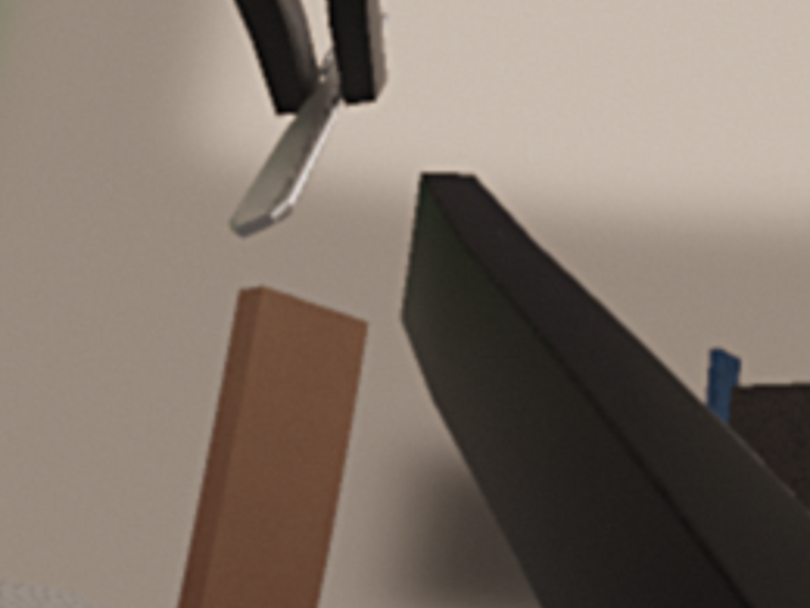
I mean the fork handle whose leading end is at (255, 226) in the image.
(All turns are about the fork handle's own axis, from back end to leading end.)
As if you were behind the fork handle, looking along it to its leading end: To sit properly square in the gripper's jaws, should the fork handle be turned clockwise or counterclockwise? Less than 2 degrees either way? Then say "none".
counterclockwise
